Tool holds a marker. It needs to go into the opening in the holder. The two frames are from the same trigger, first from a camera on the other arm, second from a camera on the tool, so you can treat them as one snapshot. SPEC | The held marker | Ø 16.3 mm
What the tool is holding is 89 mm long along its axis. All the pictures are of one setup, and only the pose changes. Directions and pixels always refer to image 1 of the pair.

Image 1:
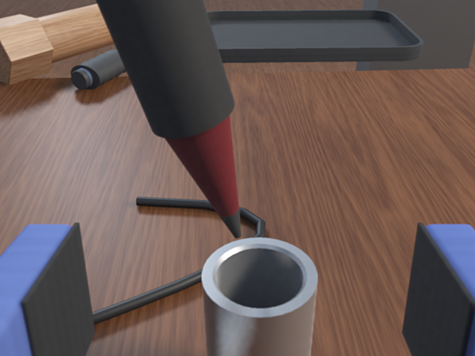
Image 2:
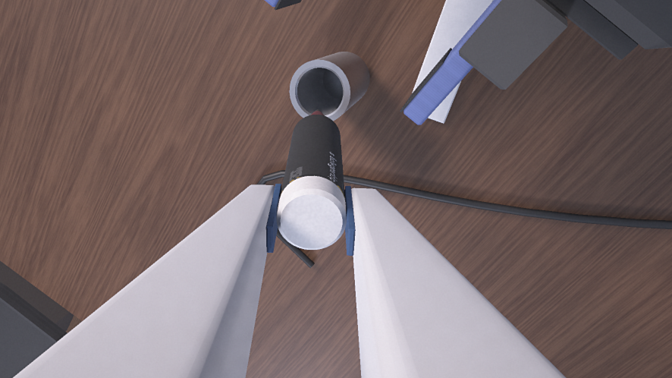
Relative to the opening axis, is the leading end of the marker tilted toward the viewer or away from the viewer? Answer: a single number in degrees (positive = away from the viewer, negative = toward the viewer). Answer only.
+4
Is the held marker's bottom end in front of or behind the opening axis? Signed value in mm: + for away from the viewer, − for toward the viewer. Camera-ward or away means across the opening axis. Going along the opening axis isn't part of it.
+4
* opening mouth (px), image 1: (259, 273)
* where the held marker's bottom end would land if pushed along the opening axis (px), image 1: (238, 260)
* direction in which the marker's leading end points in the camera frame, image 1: [0.26, 0.78, 0.57]
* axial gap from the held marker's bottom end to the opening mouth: 7 mm

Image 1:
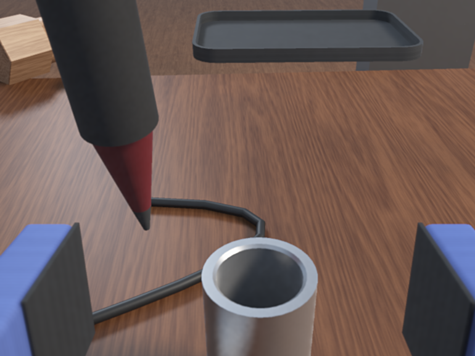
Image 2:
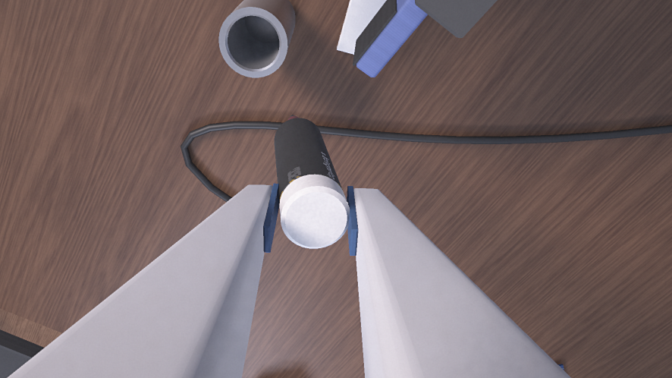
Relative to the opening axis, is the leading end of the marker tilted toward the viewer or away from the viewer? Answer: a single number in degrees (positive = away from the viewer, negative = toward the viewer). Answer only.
+9
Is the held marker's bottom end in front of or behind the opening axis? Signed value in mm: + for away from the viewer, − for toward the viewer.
+18
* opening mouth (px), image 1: (259, 273)
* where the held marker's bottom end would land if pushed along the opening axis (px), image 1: (147, 231)
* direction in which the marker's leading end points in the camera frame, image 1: [0.05, 0.75, 0.66]
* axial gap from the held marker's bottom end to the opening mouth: 1 mm

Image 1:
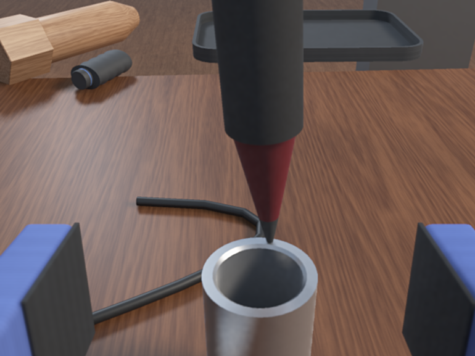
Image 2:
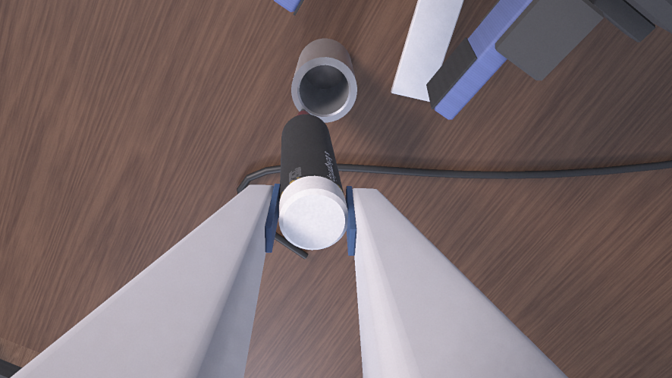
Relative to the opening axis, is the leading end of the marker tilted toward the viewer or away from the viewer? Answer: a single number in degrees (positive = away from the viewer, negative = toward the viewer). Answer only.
+2
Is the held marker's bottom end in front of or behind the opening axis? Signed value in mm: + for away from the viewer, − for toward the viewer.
+11
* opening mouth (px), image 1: (259, 273)
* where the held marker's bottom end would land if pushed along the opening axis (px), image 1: (269, 241)
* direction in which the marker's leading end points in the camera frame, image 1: [0.06, 0.83, 0.56]
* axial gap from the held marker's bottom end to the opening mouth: 0 mm

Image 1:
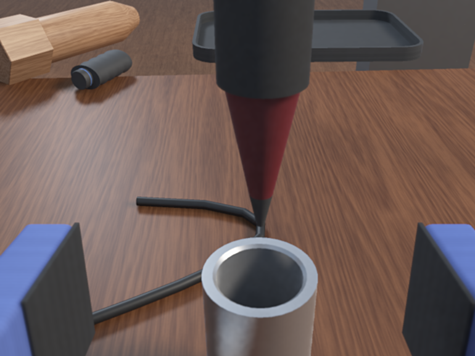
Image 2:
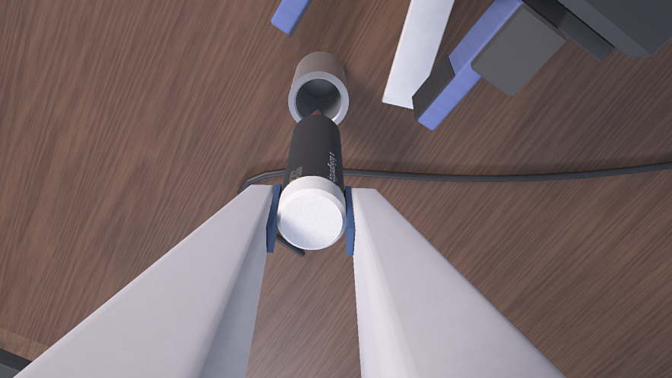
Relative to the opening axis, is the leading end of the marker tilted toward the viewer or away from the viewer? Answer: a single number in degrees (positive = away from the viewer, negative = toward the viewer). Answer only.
0
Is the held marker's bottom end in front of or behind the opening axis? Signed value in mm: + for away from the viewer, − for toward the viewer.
0
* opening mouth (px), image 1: (259, 273)
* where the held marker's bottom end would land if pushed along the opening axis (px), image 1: (259, 273)
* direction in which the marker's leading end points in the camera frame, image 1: [0.00, 0.85, 0.53]
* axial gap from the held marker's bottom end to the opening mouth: 14 mm

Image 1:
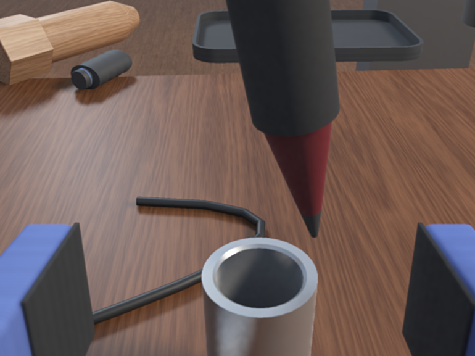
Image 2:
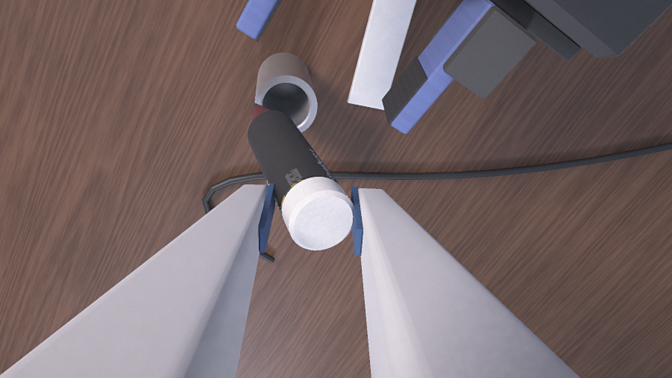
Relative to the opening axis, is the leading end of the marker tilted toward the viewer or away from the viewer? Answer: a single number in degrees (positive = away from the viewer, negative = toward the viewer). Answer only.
+6
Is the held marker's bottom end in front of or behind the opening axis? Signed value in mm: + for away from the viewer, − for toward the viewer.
+5
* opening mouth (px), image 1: (259, 273)
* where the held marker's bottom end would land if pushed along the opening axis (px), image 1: (312, 262)
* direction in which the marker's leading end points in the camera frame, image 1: [0.19, 0.78, 0.59]
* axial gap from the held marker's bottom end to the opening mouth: 8 mm

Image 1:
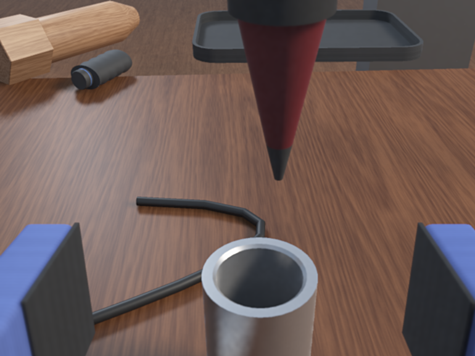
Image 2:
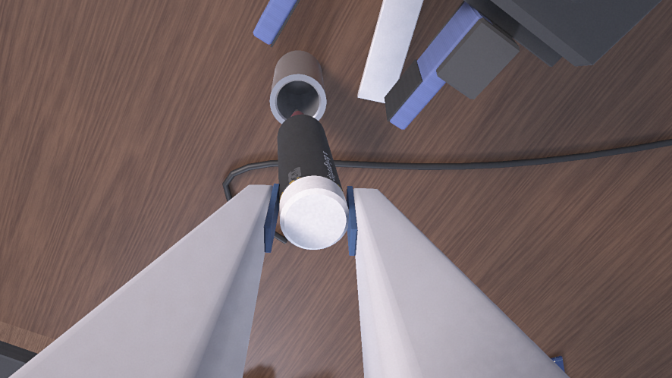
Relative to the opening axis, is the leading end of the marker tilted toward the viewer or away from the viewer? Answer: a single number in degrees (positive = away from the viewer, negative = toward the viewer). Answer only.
+4
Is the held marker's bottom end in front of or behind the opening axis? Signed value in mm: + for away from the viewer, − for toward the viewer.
-4
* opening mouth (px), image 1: (259, 273)
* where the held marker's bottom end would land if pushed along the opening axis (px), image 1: (274, 287)
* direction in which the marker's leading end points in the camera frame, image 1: [0.02, 0.81, 0.59]
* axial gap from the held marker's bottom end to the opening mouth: 28 mm
